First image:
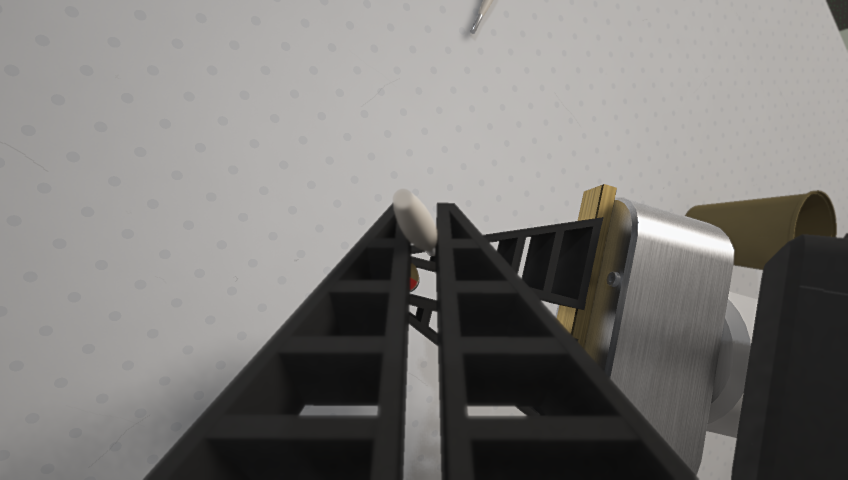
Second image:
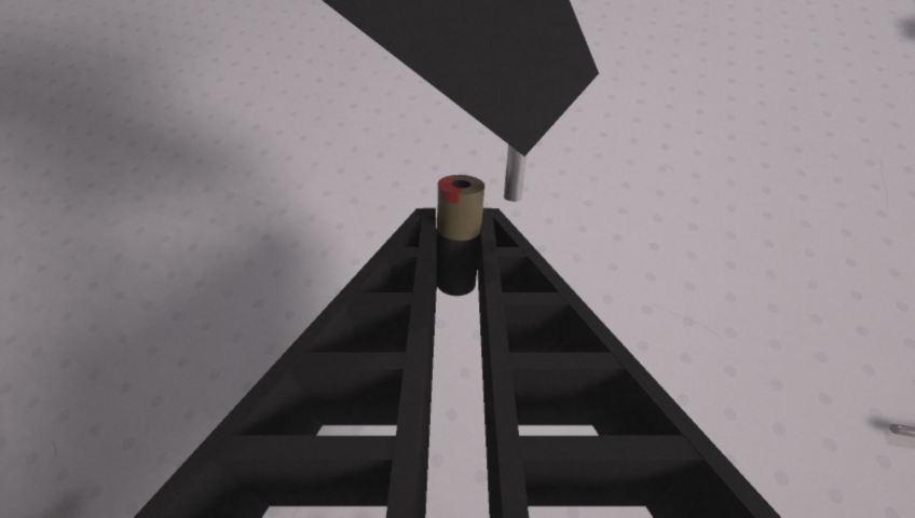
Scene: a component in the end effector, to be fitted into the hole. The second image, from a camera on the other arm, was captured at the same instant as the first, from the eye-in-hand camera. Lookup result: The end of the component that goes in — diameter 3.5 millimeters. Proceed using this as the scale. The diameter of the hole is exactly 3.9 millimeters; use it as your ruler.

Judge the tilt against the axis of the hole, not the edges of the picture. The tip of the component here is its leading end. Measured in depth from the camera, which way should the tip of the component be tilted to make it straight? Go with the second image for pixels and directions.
Away from the camera

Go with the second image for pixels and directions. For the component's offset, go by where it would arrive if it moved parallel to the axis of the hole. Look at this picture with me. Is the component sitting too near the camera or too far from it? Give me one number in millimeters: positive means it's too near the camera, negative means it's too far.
+5.4 mm

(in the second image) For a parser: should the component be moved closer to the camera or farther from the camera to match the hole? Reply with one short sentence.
It should be moved farther from the camera.

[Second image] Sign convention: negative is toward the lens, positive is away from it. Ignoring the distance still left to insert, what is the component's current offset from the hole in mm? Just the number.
-5.4

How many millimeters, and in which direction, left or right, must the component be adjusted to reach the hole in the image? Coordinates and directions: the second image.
10.1 mm, left

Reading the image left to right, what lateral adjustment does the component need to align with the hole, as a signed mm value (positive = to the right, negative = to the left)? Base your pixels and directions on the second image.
-10.1 mm
